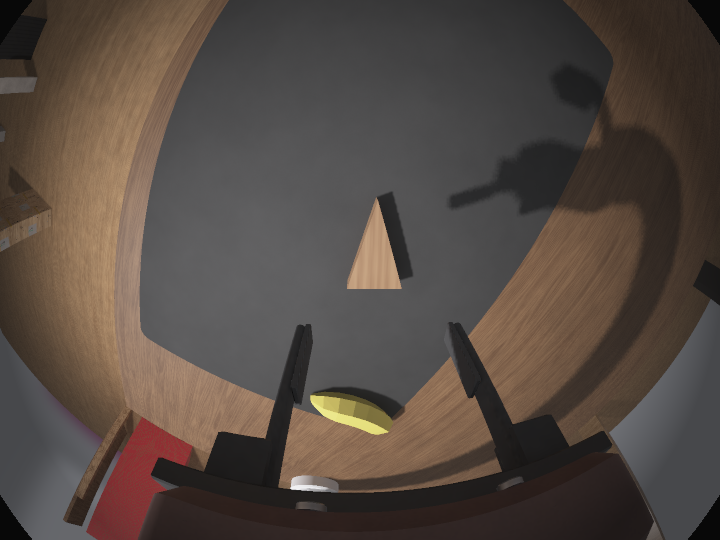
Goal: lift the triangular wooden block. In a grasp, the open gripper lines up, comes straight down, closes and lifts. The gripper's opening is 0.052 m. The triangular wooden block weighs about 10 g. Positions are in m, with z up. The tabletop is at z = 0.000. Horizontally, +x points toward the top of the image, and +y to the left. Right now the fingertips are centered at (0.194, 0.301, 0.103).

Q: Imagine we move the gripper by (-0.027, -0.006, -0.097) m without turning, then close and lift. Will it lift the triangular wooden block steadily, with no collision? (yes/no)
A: yes

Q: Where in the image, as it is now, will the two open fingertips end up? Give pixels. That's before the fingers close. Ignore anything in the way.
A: (340, 281) and (409, 281)
